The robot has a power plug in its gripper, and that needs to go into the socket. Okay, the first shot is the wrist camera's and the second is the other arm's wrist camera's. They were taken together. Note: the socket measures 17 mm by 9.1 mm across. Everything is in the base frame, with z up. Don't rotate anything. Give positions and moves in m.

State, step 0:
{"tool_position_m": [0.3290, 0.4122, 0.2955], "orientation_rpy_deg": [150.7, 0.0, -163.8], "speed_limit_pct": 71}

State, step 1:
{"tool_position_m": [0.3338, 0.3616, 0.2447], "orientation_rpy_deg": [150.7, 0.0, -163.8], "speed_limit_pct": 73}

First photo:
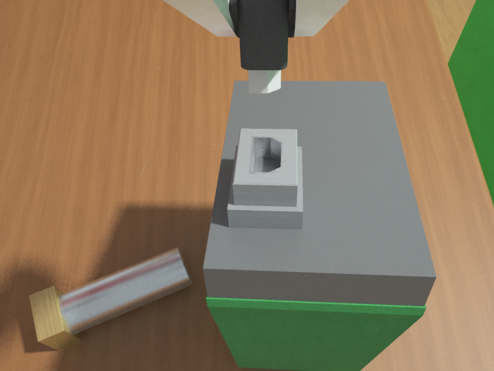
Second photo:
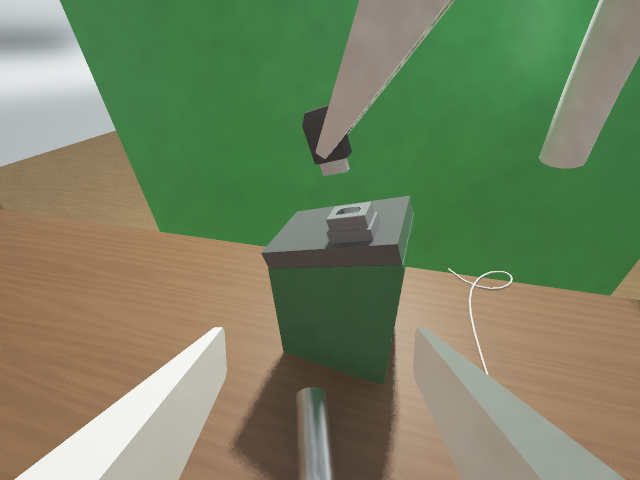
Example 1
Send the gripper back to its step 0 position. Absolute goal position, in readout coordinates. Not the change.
[0.3290, 0.4122, 0.2955]
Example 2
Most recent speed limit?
73%
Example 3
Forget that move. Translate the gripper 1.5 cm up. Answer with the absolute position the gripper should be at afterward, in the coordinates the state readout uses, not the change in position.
[0.3338, 0.3616, 0.2597]
